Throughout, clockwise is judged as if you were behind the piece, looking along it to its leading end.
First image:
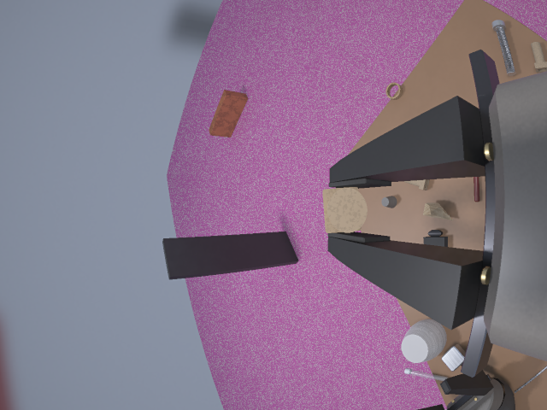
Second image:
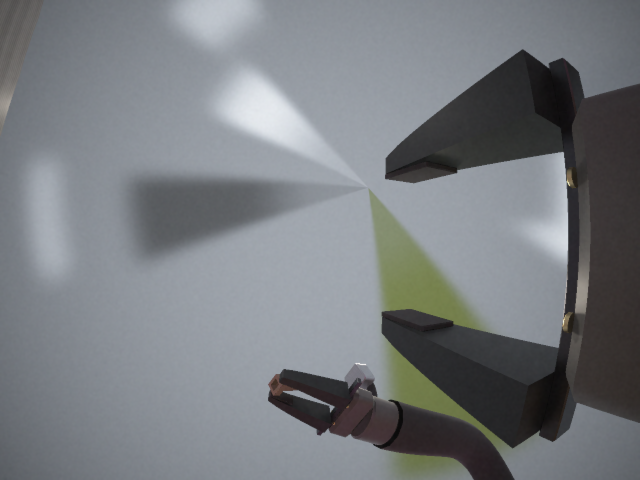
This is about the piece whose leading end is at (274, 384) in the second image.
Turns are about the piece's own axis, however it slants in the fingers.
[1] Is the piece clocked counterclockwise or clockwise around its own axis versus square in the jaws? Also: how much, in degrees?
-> 6 deg counterclockwise
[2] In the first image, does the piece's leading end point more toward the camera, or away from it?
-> Away
